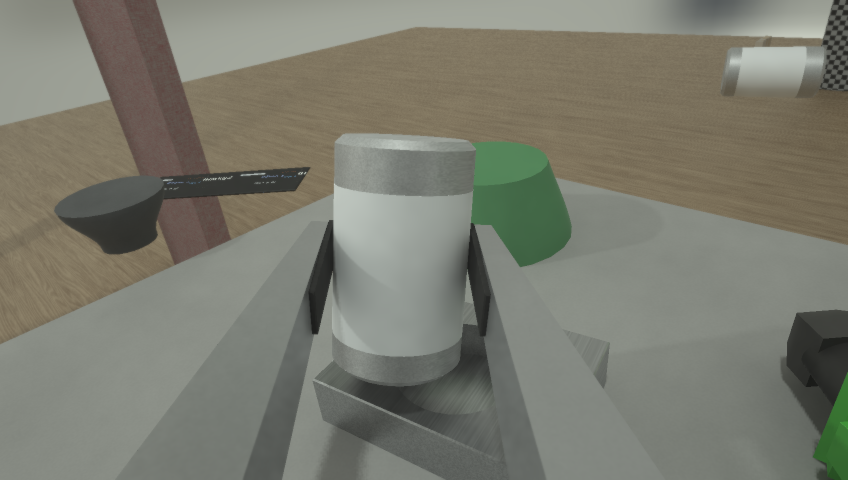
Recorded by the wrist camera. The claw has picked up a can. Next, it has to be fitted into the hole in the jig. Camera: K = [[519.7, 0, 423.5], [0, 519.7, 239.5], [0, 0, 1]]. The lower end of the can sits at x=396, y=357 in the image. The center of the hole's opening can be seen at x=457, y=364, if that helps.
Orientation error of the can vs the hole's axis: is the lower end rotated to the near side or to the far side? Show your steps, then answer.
If it were straight, the can would be seen about 49° from end-on
It's seen about 64° from end-on
Its top leans 64 - 49 = 15° to the far side, so its lower end points to the near side
Answer: Near side
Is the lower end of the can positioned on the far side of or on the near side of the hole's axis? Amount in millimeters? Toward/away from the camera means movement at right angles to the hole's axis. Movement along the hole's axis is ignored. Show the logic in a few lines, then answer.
Lower end at x=396, y=357, hole at x=457, y=364
Gap along the axis ≈ 6.9 mm
Pushed straight in, it lands at x=399, y=375
Its miss has a component of 3.8 px to the near side
Scale that way ≈ 2.42 px/mm
Offset = 3.8 / 2.42 = 1.6 mm
Answer: Near side, 1.6 mm
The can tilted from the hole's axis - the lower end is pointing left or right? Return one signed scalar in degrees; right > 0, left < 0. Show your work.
Lower end at x=396, y=357
50 mm back along its center line: x=404, y=182
If it were straight, that would be at x=371, y=197
The difference has a component of 32.8 px right
At about 4.02 px/mm, that's 32.8 / 4.02 = 8.2 mm
Its top leans asin(8.2 / 50) = 9° that way, so its lower end points left
Answer: -9
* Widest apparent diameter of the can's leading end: 113 px
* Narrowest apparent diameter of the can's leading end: 52 px
